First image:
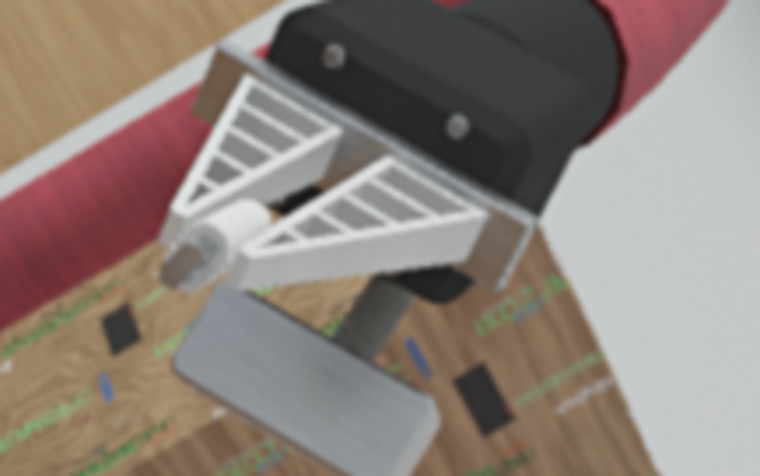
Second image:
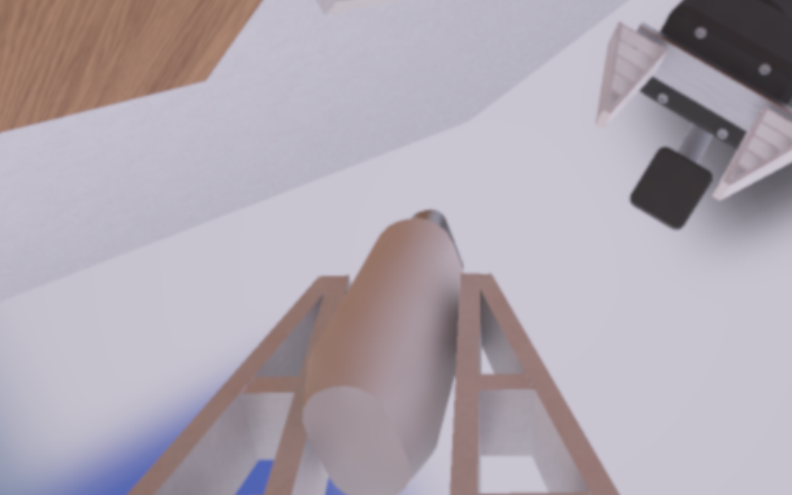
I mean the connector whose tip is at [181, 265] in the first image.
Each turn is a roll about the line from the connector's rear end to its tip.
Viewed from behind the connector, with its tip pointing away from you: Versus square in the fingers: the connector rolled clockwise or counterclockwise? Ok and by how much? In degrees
18.0° counterclockwise
